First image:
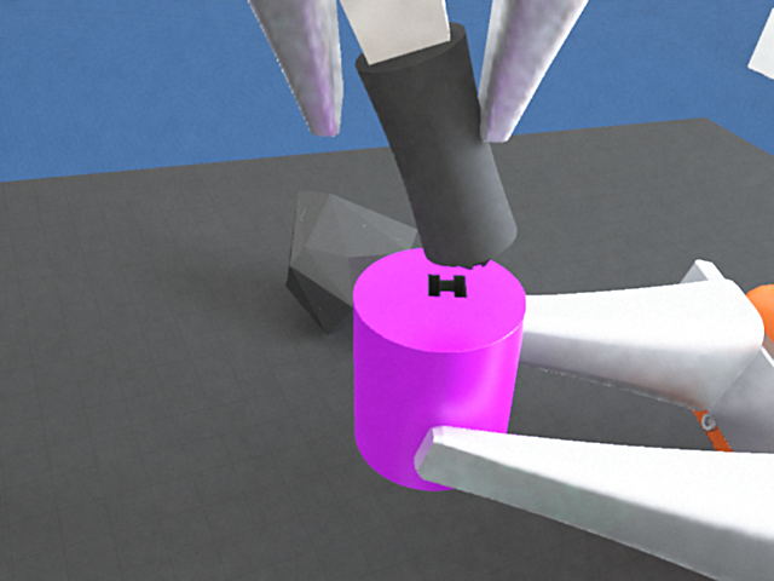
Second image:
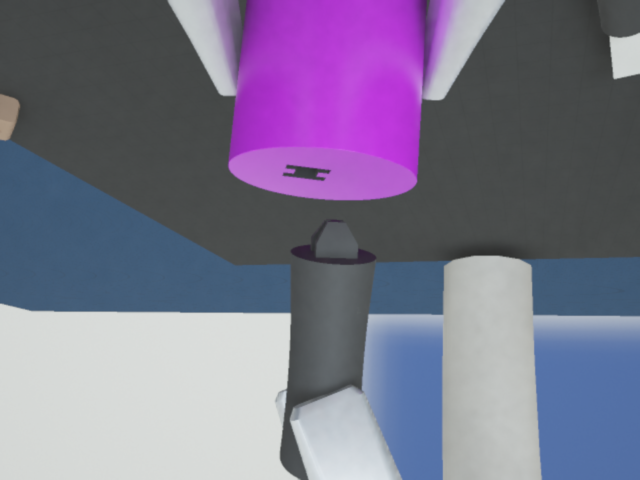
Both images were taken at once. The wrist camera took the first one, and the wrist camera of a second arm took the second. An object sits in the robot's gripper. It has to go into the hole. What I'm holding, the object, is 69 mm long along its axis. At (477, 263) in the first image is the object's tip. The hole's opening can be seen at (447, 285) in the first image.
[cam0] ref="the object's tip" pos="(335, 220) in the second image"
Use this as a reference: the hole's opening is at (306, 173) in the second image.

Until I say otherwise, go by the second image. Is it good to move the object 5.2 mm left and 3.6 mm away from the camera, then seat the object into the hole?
No. Swing the object's back end 19° towards the camera, pivoting on its tip. Then make that move, and slide it straight in.
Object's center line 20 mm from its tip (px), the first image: (445, 163)
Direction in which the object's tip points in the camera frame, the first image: [0.31, 0.73, 0.61]
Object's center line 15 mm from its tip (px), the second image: (329, 316)
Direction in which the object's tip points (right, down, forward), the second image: [0.06, -0.98, -0.17]
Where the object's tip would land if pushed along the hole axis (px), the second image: (339, 169)
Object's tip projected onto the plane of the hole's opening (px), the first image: (472, 302)

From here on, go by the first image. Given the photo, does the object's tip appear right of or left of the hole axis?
Right

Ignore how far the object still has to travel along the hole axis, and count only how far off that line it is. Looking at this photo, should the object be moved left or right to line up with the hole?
It should be moved left.

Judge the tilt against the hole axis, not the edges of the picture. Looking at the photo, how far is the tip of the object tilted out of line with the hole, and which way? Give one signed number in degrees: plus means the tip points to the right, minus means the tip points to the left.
18°

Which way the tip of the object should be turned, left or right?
It should be turned to the left.
